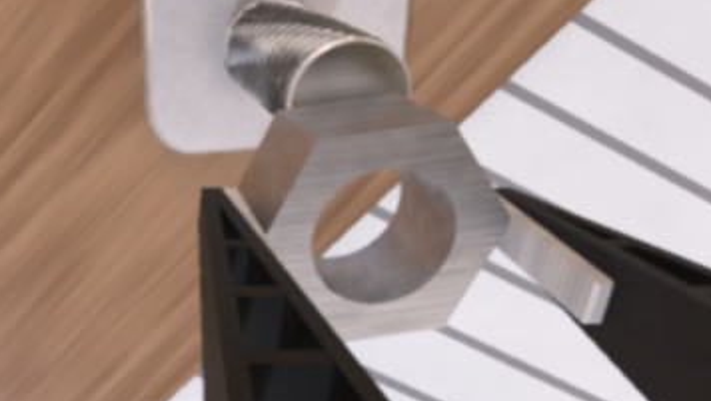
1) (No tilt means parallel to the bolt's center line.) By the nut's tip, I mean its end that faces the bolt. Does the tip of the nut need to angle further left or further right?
Further right
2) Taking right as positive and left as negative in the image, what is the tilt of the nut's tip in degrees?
-2°
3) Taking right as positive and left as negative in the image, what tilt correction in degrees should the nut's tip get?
2°
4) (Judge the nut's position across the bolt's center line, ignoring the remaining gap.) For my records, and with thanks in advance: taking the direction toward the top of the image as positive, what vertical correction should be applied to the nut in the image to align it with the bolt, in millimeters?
+16 mm
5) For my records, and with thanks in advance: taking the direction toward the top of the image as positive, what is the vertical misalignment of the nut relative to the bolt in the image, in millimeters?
-16 mm
